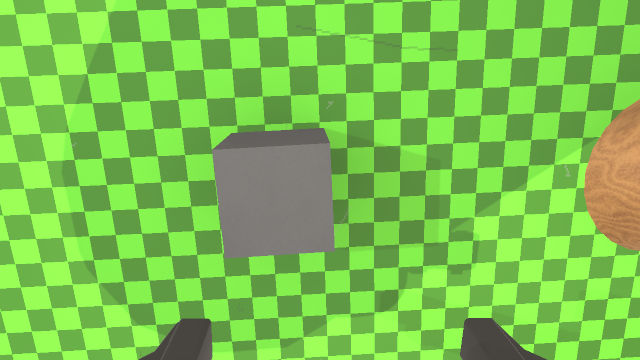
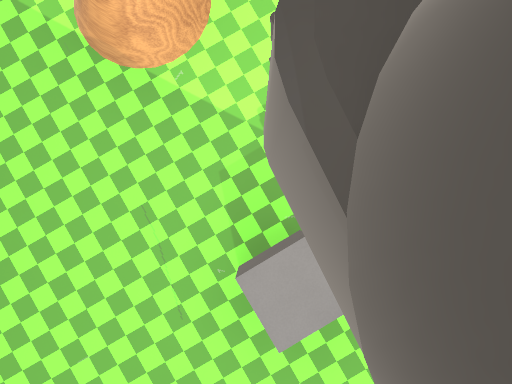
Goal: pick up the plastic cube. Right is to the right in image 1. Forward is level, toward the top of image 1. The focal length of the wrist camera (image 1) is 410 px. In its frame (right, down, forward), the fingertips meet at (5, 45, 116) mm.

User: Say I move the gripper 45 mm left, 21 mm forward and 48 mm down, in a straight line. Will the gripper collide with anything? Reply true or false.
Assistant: true

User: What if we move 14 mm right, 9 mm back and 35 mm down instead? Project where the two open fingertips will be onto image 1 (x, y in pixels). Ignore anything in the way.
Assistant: (273, 299) and (461, 299)

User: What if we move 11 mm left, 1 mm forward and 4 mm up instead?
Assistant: (168, 345) and (428, 344)
